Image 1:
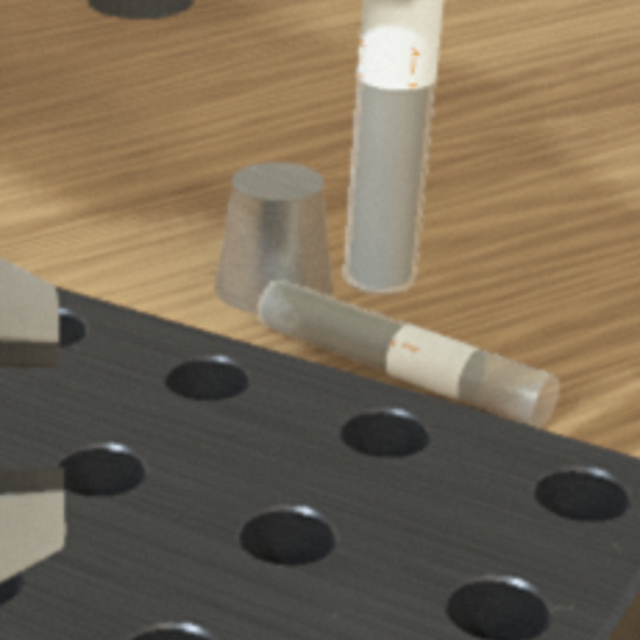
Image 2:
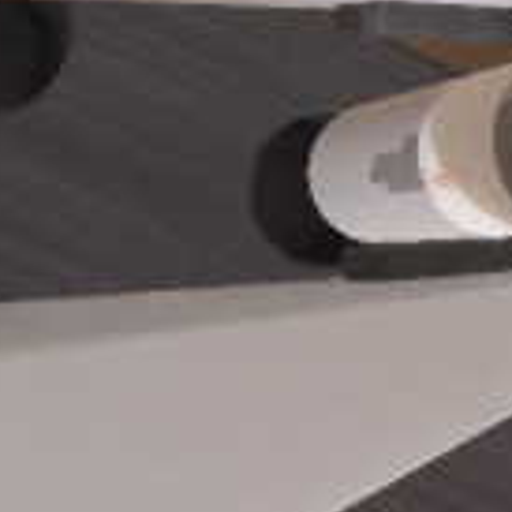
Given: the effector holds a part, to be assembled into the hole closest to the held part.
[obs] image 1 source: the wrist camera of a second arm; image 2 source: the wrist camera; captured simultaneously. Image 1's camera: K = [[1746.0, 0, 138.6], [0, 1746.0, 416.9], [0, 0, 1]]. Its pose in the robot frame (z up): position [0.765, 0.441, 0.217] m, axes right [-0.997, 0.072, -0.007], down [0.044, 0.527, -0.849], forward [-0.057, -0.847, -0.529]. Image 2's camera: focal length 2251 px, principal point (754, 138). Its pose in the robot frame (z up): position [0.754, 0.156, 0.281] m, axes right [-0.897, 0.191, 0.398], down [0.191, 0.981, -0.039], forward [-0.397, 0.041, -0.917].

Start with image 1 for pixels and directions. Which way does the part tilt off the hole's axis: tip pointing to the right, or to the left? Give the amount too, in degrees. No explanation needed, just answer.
0.6 degrees left

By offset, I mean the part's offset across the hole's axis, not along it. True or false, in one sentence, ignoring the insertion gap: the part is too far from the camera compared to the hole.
True, it is too far from the camera.

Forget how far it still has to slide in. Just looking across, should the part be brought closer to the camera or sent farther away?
closer
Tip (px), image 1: (379, 280)
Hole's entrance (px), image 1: (384, 432)
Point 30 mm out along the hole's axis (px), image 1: (395, 293)
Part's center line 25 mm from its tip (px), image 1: (390, 152)
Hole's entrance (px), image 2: (331, 189)
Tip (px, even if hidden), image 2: (375, 173)
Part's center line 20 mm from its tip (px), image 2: (432, 164)
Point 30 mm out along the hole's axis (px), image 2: (401, 183)
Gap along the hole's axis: 32.0 mm
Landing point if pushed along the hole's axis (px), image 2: (303, 180)
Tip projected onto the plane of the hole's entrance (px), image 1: (368, 428)

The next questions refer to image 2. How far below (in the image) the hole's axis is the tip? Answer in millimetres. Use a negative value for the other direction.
-0.9

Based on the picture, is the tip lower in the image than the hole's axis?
No

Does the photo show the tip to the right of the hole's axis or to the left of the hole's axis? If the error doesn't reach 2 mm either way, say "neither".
Left

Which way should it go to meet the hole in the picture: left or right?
Right
